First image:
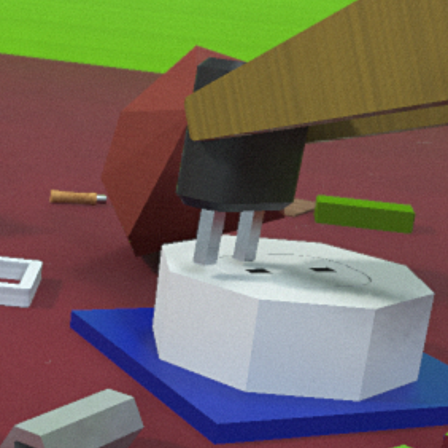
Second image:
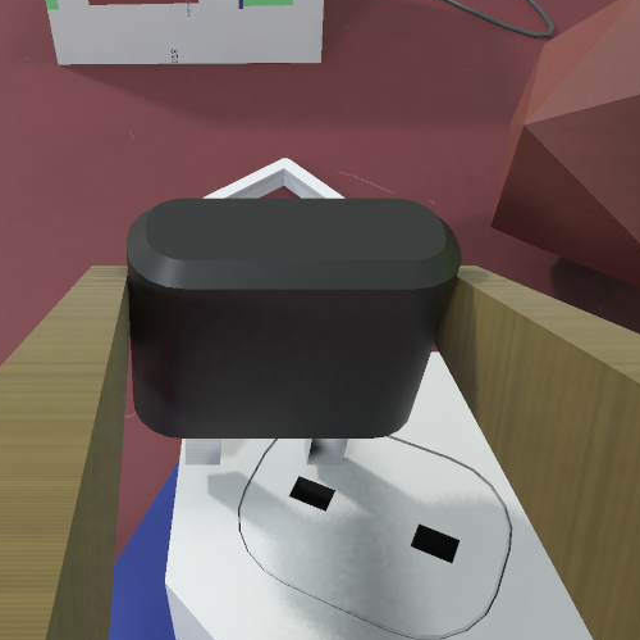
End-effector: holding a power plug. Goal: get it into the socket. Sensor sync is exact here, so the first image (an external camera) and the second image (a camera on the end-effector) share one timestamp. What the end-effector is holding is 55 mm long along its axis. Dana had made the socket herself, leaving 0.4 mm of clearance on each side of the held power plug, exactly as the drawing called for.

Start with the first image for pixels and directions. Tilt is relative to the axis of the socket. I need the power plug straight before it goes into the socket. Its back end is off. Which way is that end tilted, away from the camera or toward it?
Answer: Away from the camera.
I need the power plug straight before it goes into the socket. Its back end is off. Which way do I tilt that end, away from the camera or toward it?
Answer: Toward the camera.
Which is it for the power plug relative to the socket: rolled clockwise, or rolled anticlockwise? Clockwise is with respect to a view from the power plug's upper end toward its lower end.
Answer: Anticlockwise
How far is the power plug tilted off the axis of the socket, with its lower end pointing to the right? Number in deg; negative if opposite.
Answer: -3
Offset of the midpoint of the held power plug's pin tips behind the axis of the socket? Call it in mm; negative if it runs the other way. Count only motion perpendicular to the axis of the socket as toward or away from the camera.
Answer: -10.2
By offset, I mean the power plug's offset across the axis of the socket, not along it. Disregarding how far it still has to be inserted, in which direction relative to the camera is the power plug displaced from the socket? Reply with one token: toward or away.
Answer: toward
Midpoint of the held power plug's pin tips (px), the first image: [224, 262]
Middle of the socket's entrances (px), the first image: [290, 270]
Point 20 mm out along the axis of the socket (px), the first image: [301, 202]
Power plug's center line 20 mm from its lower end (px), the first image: [237, 192]
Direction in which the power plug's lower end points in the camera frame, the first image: [-0.14, 0.95, 0.28]
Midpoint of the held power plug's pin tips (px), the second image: [262, 457]
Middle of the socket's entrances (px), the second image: [371, 517]
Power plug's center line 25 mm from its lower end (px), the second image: [274, 368]
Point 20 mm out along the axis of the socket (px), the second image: [382, 450]
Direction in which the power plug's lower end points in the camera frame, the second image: [0.00, 0.71, 0.70]
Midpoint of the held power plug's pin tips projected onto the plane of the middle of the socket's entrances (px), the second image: [262, 464]
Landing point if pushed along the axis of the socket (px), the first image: [223, 270]
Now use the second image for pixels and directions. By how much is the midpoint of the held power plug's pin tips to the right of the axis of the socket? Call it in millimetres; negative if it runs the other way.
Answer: -19.8
